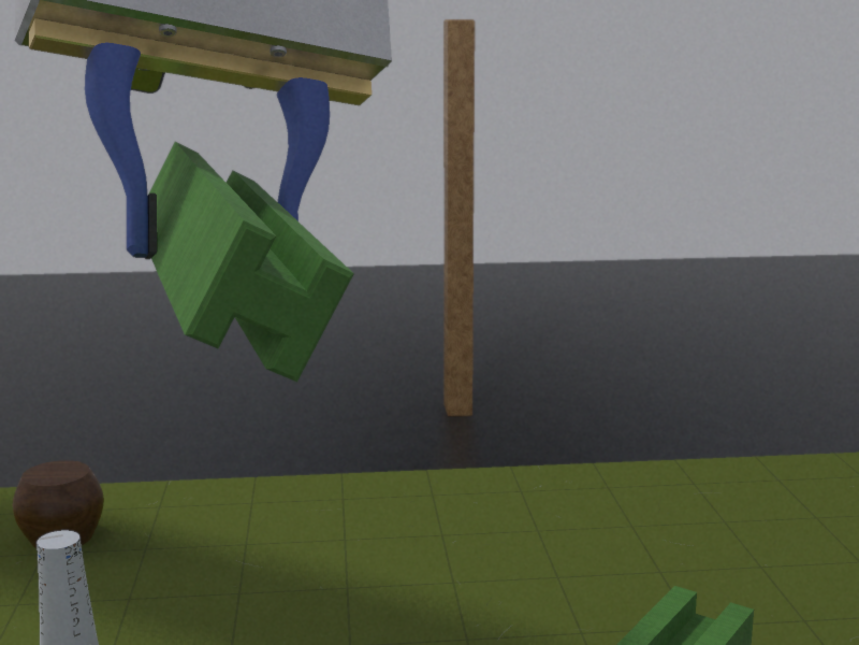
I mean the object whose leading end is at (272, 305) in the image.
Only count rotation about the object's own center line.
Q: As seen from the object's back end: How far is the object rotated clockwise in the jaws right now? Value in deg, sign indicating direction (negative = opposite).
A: -17.9

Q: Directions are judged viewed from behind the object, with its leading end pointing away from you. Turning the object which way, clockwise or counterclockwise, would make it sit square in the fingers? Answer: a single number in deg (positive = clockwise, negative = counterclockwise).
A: 17.9

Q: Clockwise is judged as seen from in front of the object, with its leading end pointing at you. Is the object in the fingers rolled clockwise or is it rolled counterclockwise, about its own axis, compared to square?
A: Clockwise

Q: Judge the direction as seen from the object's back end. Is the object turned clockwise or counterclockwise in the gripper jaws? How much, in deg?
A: Counterclockwise, 17.9°
